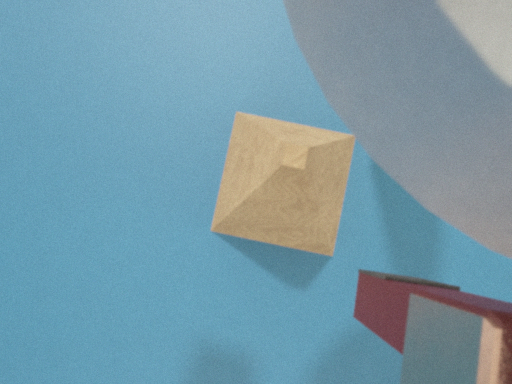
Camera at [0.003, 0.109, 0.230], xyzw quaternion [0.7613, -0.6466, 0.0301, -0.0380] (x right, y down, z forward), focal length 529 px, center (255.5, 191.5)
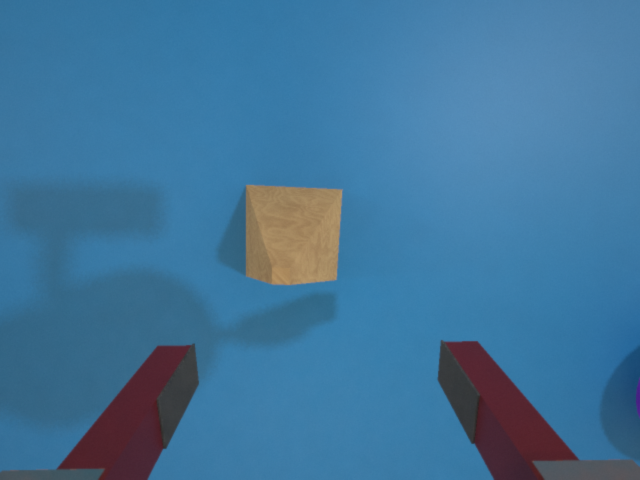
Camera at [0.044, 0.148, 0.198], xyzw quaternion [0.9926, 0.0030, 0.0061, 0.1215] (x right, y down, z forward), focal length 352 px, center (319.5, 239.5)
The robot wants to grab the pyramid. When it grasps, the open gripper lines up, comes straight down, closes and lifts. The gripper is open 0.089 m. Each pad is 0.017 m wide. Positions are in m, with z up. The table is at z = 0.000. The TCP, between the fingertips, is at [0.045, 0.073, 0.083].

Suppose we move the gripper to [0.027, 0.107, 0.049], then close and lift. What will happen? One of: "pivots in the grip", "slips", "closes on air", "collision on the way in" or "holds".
holds

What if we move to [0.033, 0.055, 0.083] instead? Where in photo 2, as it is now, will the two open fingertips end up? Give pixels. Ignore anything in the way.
[168, 407] and [402, 404]

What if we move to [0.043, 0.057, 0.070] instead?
[204, 379] and [418, 376]

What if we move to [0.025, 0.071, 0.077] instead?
[151, 359] and [381, 355]

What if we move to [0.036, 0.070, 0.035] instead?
[211, 313] and [388, 311]

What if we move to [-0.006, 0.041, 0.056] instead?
[110, 391] and [302, 388]

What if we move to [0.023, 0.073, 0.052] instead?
[170, 323] and [366, 320]

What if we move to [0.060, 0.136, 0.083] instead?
[226, 193] and [499, 190]

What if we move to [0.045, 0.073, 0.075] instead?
[204, 351] and [431, 347]
